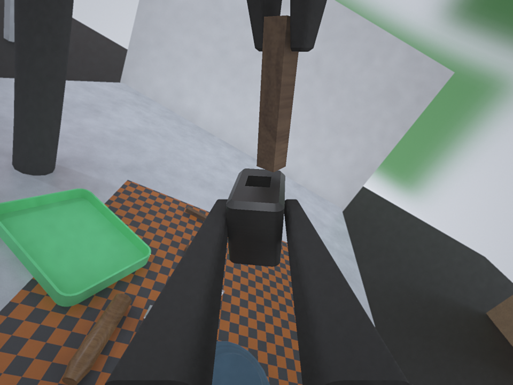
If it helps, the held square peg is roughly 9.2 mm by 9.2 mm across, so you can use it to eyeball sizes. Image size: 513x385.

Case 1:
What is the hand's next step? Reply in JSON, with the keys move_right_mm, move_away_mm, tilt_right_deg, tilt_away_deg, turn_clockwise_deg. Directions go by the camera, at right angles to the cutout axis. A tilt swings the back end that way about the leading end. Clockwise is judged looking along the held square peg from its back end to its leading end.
{"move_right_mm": -5.2, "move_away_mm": -6.7, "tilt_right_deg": -2, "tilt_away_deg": 0, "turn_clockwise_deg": -33}

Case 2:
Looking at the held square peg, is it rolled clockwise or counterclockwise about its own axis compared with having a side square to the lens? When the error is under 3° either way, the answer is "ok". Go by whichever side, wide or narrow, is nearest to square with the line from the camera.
clockwise

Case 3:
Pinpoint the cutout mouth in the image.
(258, 181)

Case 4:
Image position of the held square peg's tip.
(271, 166)

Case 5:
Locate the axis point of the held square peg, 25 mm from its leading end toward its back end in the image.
(276, 106)

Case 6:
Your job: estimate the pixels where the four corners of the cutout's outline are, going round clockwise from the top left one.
(248, 175), (271, 176), (269, 187), (244, 185)

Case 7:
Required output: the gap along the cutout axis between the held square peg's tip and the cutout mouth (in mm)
4.1 mm

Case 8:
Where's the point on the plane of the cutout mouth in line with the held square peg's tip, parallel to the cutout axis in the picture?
(270, 174)

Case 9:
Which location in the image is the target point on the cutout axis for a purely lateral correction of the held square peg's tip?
(258, 172)
